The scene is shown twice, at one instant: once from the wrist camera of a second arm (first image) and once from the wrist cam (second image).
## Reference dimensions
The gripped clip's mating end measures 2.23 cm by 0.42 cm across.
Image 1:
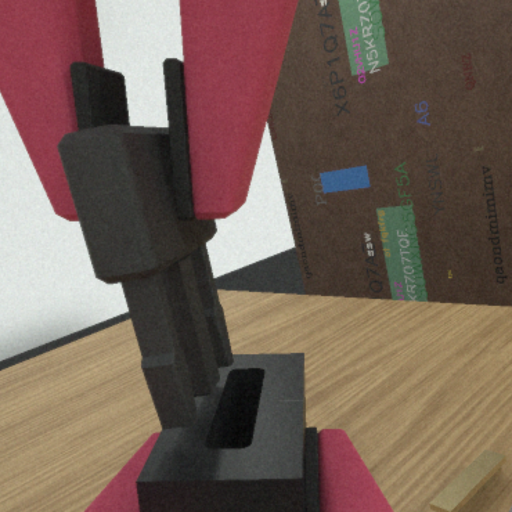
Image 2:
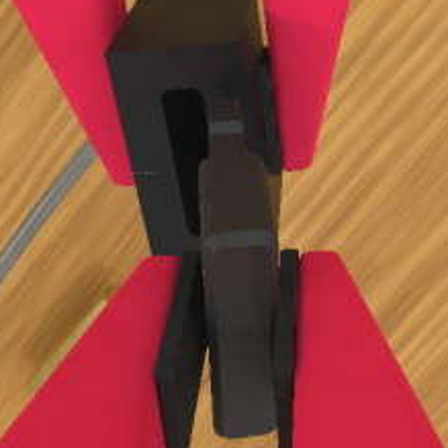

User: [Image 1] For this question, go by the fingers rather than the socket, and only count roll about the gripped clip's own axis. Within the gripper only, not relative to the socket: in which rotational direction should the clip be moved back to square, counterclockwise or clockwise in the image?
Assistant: Counterclockwise
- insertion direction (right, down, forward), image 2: [-0.01, -0.42, 0.91]
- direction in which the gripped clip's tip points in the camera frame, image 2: [-0.17, -0.42, 0.89]
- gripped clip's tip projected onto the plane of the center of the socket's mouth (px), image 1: (203, 407)
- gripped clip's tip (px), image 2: (225, 164)
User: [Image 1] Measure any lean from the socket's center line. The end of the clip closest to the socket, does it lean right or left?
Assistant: It leans right.
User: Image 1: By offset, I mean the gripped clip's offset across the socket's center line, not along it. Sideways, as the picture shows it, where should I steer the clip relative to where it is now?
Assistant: Further right
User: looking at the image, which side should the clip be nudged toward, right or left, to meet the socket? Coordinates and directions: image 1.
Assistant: right
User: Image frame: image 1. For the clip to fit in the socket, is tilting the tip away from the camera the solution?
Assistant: Yes
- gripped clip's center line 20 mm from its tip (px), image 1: (165, 247)
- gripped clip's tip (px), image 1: (202, 390)
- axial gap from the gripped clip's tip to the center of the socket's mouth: 2.5 mm
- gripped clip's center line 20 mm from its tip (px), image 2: (235, 256)
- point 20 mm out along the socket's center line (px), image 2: (171, 255)
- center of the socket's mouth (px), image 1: (239, 402)
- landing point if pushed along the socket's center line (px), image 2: (227, 154)
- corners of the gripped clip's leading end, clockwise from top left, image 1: (208, 363), (234, 360), (193, 426), (161, 429)
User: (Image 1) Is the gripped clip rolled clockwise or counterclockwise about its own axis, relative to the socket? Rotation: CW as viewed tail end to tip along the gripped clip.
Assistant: clockwise
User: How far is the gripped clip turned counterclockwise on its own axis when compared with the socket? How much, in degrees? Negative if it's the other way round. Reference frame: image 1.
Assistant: -6
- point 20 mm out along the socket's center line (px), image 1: (229, 262)
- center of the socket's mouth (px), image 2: (195, 165)
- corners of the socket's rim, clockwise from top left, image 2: (159, 91), (201, 87), (228, 233), (189, 237)
